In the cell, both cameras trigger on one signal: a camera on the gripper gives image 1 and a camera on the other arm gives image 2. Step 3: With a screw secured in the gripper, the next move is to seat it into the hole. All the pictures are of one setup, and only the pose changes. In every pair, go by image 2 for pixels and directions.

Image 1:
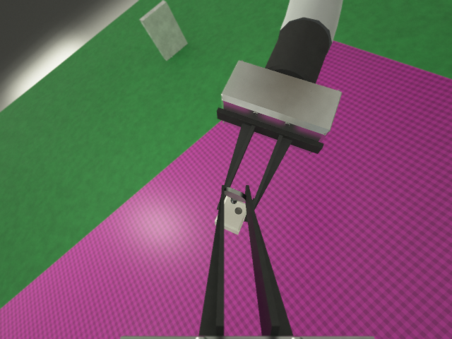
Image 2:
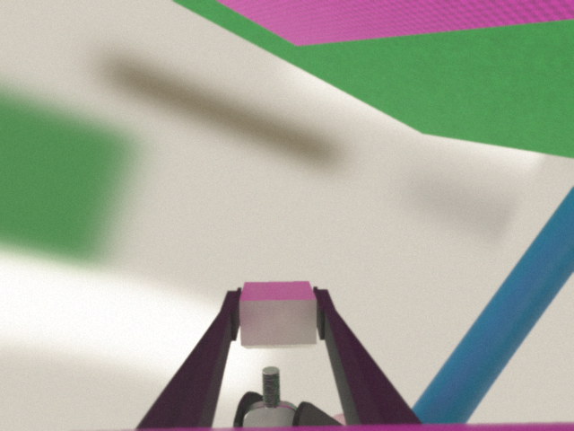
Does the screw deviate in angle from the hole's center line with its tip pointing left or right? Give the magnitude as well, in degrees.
left, 1 degree
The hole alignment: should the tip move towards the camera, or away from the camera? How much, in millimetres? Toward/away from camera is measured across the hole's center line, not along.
away, 4.4 mm
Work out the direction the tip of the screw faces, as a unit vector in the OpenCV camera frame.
[-0.03, -1.00, -0.09]
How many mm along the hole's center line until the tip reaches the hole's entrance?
8.5 mm

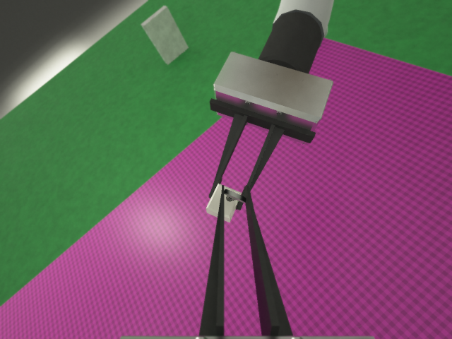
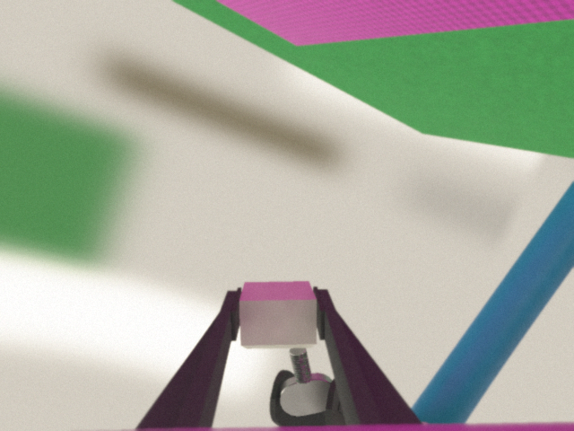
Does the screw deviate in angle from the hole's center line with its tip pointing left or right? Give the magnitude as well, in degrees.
left, 10 degrees
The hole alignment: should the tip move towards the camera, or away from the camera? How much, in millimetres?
away, 0.3 mm
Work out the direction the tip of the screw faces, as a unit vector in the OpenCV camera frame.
[-0.20, -0.93, -0.30]
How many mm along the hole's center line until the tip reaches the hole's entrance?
3.4 mm

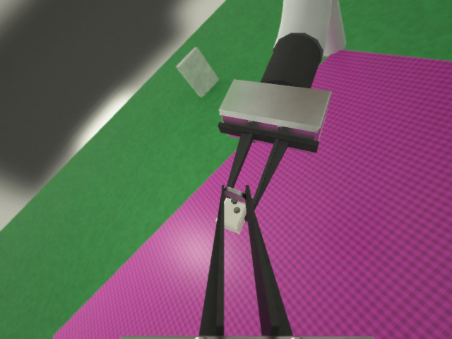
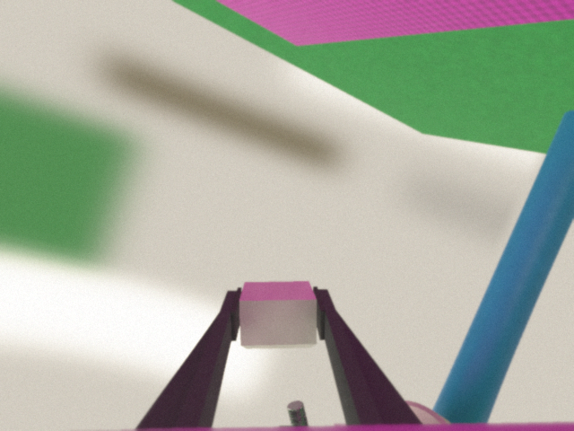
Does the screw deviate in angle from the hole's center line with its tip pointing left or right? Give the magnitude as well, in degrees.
left, 12 degrees
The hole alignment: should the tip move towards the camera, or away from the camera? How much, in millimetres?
towards, 0.6 mm
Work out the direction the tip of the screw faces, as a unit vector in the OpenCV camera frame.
[-0.23, -0.97, -0.10]
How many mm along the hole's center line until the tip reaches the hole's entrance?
23.0 mm

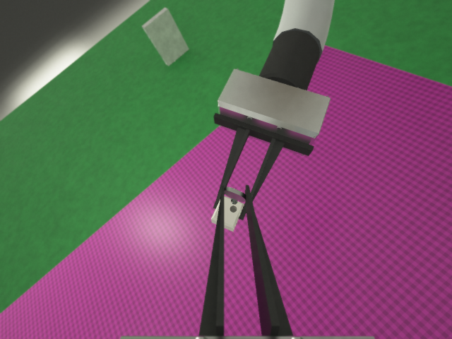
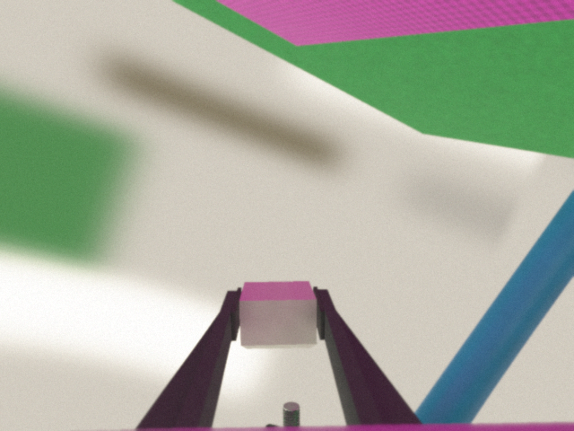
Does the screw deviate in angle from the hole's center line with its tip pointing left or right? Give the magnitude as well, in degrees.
0 degrees
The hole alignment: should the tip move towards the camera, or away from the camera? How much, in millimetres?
0.0 mm
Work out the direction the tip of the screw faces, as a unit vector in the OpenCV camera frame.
[-0.01, -1.00, -0.08]
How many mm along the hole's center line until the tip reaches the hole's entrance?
23.0 mm
